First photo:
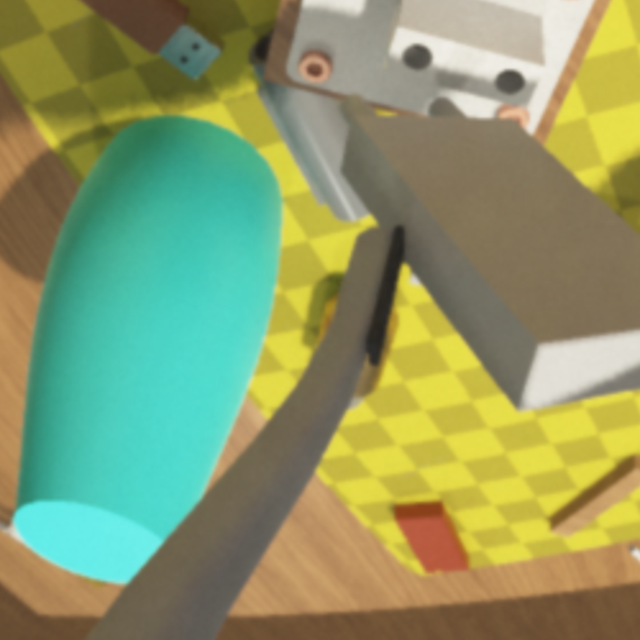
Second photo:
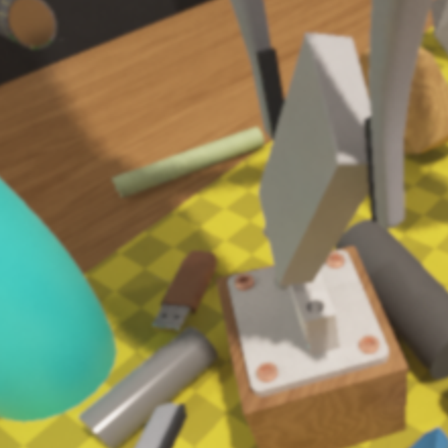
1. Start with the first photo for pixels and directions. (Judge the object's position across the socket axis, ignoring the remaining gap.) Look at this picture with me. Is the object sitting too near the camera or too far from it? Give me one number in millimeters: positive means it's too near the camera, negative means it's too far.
-5.1 mm
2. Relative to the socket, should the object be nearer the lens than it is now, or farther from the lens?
Nearer
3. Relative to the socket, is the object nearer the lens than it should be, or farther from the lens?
Farther
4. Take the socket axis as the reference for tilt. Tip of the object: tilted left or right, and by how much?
Left by 26.6°
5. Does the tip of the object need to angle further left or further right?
Further right
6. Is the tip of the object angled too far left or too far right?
Too far left
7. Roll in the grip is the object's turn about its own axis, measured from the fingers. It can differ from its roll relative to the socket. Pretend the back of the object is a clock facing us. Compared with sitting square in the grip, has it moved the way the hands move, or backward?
It has moved the way the hands move, 14.2°.
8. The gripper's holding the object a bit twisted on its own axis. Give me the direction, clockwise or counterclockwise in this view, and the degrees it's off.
Clockwise, 14.2°
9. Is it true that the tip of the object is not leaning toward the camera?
Yes
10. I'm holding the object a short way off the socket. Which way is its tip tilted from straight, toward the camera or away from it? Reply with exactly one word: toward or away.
away
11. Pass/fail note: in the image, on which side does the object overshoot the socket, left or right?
Left
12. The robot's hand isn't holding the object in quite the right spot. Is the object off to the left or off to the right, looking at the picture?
It's off to the left.
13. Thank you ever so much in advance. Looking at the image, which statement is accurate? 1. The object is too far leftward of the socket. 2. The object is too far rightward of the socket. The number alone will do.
1
